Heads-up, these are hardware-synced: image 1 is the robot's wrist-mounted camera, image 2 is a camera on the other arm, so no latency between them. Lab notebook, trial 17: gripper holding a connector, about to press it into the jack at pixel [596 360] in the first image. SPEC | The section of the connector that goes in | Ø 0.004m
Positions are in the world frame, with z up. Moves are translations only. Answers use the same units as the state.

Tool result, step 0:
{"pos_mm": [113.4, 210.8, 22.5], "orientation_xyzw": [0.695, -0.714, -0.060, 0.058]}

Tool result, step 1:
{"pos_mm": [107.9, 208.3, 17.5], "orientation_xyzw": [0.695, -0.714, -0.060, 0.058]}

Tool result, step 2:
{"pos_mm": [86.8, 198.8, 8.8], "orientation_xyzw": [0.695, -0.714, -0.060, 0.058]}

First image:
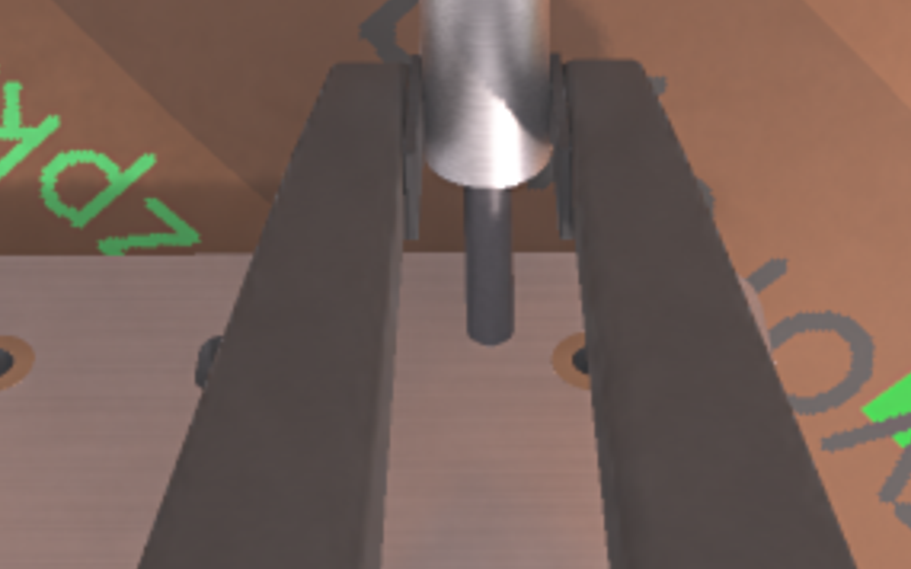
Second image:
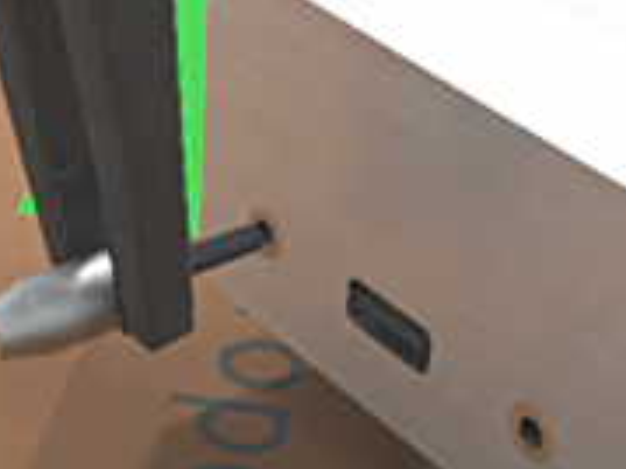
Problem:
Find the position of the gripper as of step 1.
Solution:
[107.9, 208.3, 17.5]
